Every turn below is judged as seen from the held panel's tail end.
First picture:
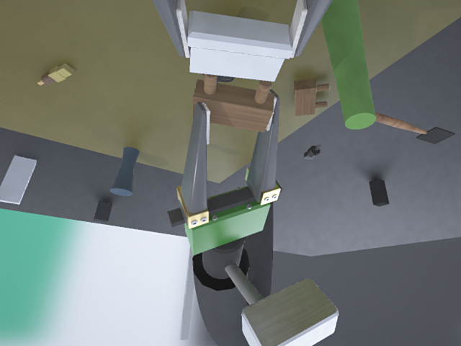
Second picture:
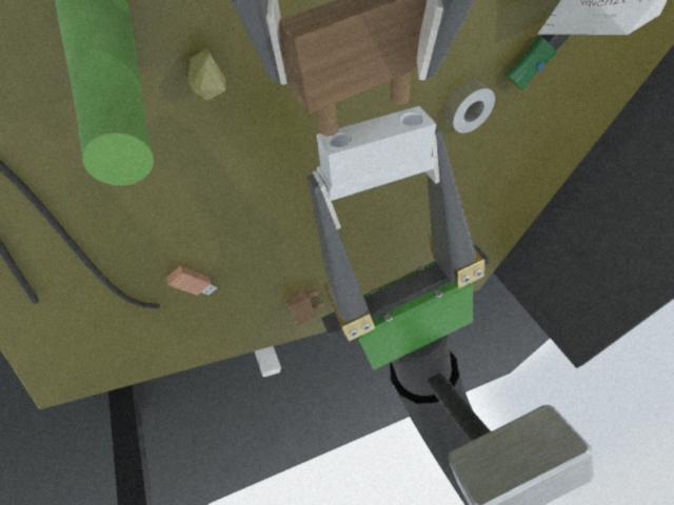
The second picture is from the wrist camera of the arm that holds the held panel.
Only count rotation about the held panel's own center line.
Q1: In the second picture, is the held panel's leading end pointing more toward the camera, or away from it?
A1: away
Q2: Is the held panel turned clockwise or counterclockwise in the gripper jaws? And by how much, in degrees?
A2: 28 degrees counterclockwise
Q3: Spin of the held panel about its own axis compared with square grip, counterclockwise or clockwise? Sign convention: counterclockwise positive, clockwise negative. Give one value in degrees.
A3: 28
